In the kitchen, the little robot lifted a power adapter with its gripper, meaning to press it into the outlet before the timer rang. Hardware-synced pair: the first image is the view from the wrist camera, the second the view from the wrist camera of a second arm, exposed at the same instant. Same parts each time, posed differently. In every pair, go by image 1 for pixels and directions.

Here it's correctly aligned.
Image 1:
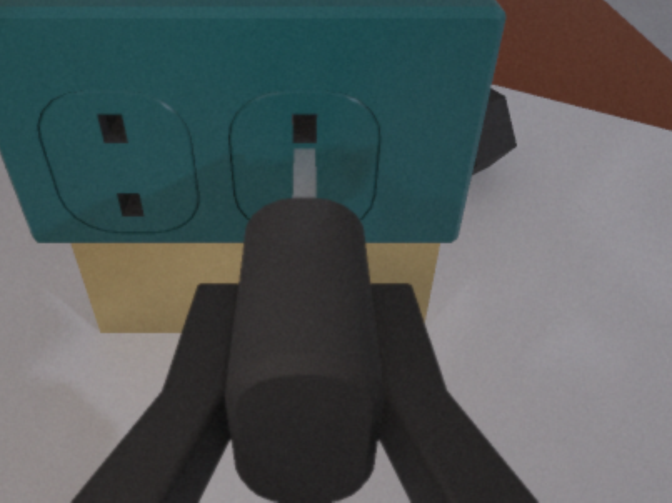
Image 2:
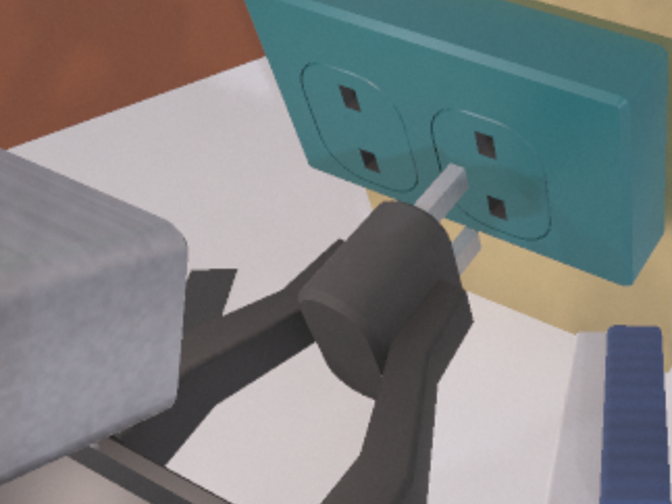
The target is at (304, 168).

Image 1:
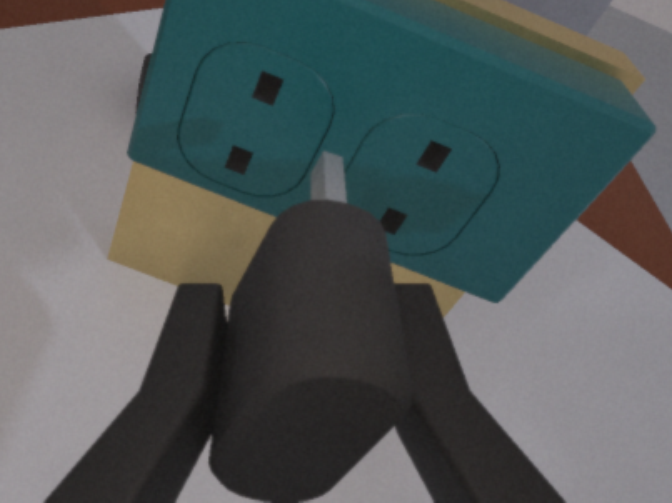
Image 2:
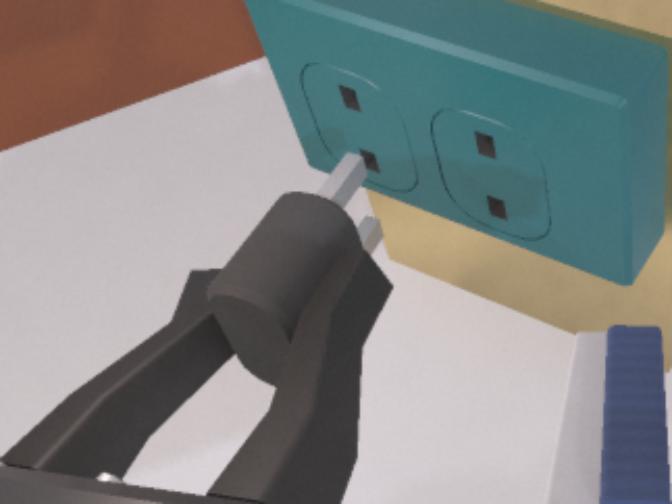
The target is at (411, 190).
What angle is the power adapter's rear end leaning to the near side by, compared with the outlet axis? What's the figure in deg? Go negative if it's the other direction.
-2

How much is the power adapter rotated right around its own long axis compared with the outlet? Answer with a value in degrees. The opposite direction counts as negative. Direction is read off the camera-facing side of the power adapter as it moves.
2

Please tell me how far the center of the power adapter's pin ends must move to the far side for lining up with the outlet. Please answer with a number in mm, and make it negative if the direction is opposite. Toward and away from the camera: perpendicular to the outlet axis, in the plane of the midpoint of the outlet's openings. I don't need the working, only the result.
8.4

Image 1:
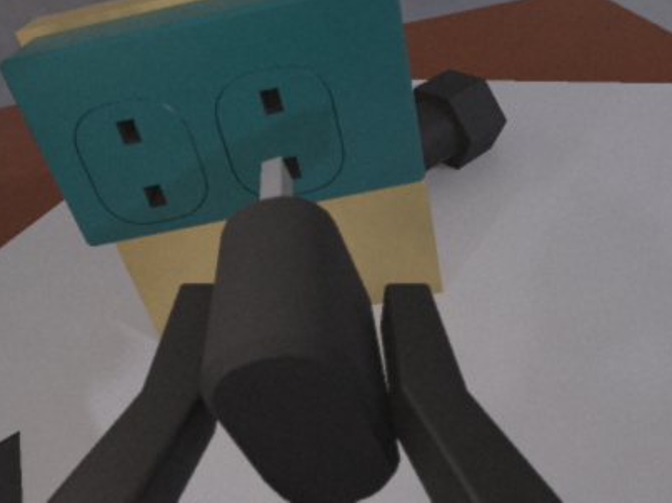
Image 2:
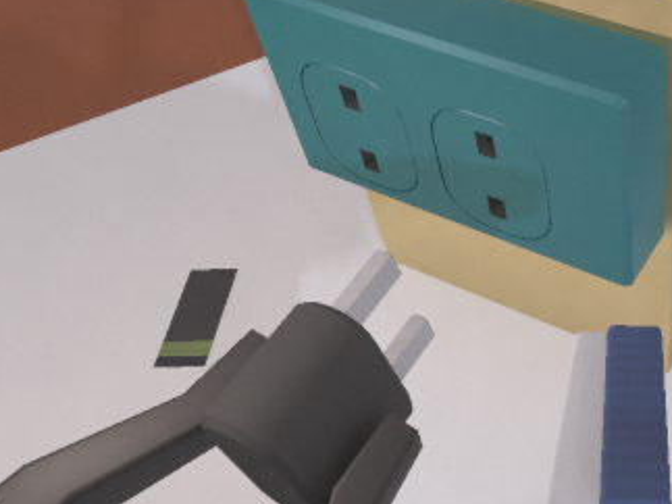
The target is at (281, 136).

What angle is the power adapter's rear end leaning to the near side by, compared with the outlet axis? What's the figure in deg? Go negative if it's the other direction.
-3

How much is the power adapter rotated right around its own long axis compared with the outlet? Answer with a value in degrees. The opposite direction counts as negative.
-8

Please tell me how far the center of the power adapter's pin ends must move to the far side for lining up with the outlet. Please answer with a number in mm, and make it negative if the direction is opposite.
4.8
